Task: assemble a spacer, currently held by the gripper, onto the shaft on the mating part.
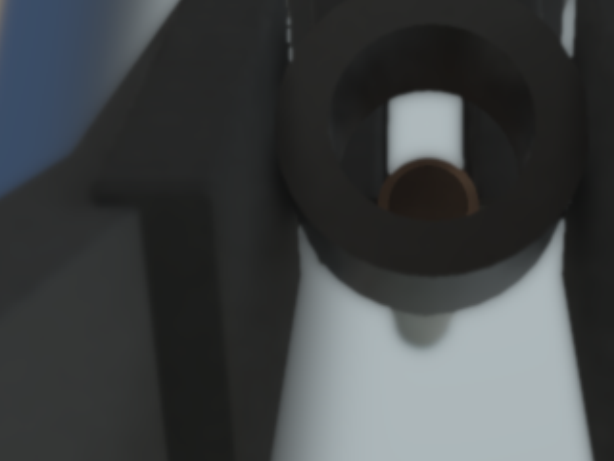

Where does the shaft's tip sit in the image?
(428, 204)
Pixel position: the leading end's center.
(429, 176)
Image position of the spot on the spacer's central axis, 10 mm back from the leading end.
(431, 133)
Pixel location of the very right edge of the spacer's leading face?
(565, 177)
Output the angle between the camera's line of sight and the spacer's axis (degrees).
16 deg
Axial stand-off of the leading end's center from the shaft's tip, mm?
Unclear from nearly end-on: probably 0 to 5 mm. A side view would settle it.
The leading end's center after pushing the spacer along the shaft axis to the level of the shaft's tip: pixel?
(428, 182)
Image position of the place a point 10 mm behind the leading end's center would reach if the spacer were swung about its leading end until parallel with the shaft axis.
(430, 149)
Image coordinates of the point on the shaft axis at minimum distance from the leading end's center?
(428, 199)
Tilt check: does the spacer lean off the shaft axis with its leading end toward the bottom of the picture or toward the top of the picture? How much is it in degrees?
down, 6 deg
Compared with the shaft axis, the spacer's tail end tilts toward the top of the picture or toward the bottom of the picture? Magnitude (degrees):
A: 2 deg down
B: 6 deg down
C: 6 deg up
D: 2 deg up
C
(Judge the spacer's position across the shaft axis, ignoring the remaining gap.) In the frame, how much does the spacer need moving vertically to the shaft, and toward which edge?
1.7 mm, toward the bottom edge
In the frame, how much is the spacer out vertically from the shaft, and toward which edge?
1.7 mm, toward the top edge
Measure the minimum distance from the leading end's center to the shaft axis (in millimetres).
1.7 mm
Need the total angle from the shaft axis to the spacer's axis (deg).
6 deg
